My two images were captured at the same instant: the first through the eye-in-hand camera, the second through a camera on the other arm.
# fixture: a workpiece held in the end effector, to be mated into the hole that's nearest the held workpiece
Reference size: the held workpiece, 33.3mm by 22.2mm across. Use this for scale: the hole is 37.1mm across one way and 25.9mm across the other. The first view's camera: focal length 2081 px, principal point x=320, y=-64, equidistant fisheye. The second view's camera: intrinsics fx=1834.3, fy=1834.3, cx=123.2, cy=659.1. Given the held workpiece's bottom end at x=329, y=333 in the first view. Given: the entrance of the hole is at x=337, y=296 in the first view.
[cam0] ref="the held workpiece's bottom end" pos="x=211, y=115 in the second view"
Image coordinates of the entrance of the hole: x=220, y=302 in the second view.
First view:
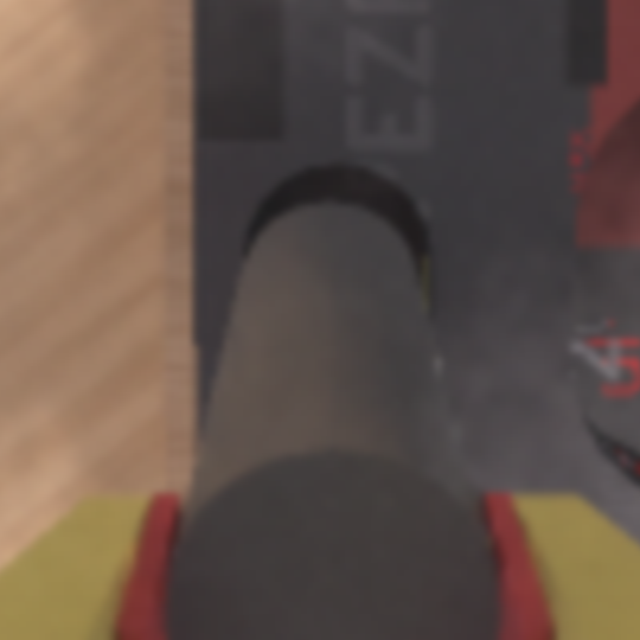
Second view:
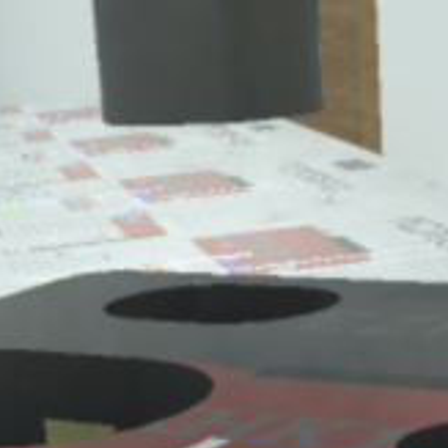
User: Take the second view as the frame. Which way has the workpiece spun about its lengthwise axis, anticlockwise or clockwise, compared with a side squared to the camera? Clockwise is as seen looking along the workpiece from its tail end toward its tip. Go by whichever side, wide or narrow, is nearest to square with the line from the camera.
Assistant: Clockwise

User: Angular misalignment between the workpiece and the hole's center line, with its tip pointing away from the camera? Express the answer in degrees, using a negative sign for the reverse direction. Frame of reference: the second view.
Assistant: 0

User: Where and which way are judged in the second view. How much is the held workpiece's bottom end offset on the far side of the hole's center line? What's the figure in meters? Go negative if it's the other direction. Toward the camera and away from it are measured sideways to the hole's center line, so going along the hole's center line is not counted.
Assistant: 0.0011

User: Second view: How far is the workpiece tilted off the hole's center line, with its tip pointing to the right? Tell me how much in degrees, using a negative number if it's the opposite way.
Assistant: 0
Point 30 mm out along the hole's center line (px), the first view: x=339, y=338
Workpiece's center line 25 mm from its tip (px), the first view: x=329, y=375
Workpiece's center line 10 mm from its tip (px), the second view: x=206, y=41
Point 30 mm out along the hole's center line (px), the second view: x=205, y=91
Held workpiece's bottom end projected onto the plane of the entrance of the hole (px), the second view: x=224, y=301
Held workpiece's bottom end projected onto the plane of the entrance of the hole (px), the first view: x=328, y=297
